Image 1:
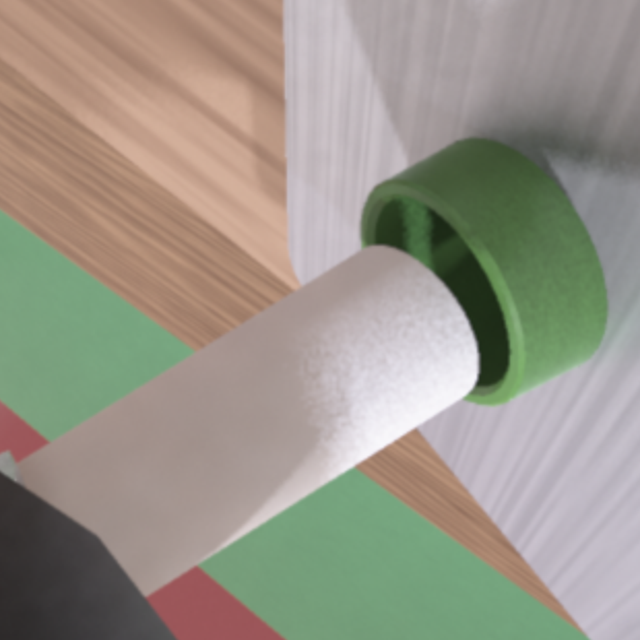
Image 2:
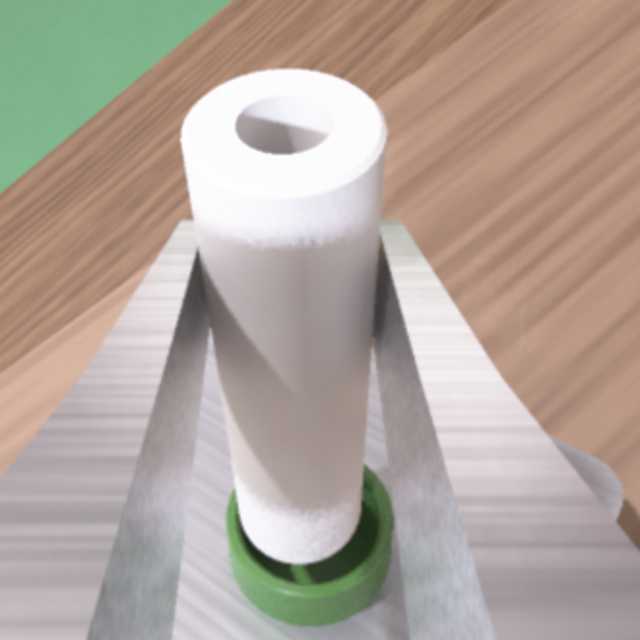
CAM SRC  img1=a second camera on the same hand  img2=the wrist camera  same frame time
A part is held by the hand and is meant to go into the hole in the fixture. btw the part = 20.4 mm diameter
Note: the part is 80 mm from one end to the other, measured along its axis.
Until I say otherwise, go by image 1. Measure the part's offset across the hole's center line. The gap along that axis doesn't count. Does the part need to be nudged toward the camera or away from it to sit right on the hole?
Toward it
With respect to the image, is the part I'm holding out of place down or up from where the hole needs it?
down
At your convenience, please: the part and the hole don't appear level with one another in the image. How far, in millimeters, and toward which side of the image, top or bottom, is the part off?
Toward the bottom, 1.5 mm
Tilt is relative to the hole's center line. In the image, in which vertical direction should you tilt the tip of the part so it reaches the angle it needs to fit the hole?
Down
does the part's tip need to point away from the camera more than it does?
no
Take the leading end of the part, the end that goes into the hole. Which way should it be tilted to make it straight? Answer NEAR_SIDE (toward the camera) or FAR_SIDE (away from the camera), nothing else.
NEAR_SIDE
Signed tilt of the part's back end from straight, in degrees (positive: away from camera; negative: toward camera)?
-7.2°
